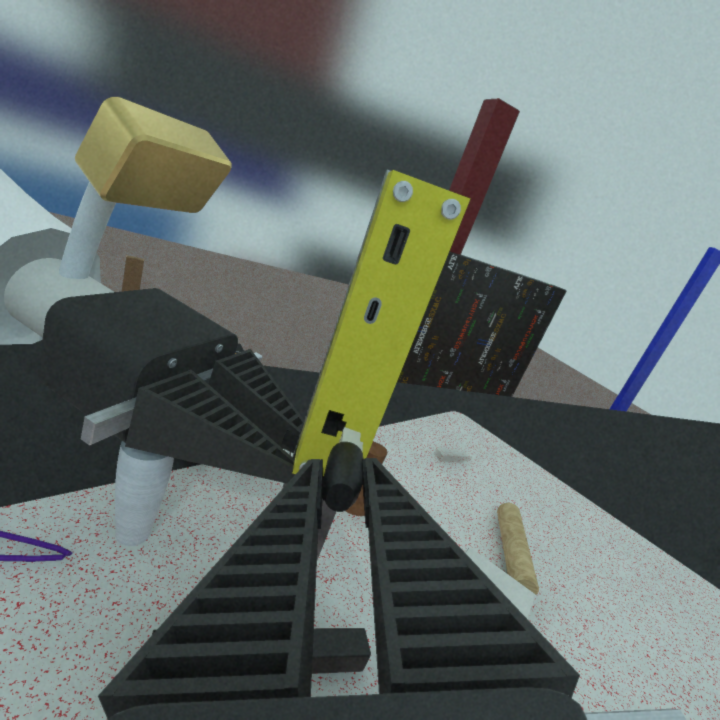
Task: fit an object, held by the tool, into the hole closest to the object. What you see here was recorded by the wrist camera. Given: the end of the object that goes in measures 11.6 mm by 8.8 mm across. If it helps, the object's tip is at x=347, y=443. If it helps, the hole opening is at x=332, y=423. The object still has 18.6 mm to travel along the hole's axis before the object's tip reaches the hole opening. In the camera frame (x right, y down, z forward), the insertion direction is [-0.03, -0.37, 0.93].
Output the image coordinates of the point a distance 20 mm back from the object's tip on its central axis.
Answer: x=344, y=466

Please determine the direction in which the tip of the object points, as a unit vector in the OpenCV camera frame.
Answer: [0.02, -0.20, 0.98]

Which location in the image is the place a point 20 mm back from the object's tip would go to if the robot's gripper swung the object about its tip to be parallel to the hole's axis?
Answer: x=347, y=475

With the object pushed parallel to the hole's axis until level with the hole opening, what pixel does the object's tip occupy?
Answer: x=347, y=419

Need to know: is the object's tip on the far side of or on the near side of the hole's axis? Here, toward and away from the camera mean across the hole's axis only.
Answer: near side

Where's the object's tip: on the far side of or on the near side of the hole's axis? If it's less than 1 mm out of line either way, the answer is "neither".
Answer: near side

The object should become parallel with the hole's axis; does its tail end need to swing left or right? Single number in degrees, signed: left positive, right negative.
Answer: -3

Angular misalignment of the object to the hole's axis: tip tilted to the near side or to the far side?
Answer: far side

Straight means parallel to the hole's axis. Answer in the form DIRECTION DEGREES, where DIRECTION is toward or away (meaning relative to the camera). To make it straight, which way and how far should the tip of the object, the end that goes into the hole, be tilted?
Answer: toward 10

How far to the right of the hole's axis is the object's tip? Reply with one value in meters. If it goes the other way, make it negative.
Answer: 0.0062

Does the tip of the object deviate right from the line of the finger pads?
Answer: yes
